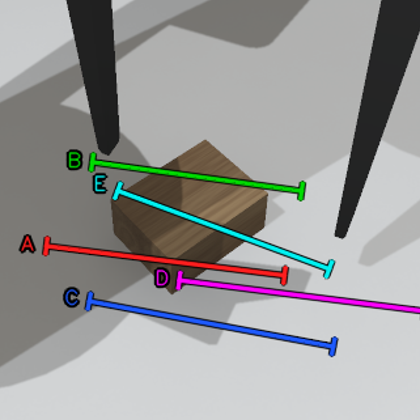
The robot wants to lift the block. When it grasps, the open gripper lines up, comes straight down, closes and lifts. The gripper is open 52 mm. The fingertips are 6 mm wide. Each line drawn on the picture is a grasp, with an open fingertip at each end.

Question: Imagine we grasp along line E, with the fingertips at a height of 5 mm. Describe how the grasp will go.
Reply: It's held firmly, and lifts cleanly.
